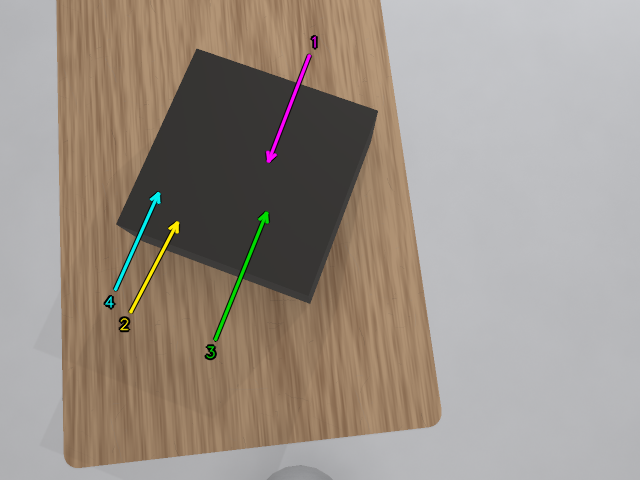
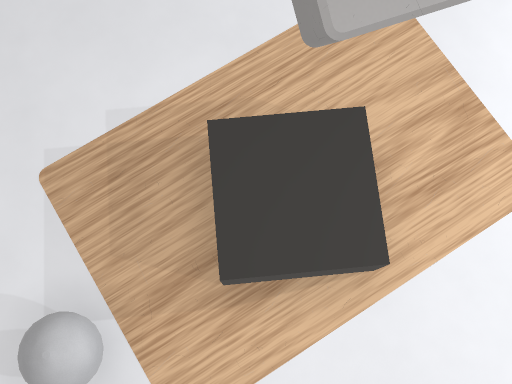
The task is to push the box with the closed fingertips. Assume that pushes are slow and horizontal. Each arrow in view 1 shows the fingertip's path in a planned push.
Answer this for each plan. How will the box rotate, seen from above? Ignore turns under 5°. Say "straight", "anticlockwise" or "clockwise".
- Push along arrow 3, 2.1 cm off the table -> anticlockwise
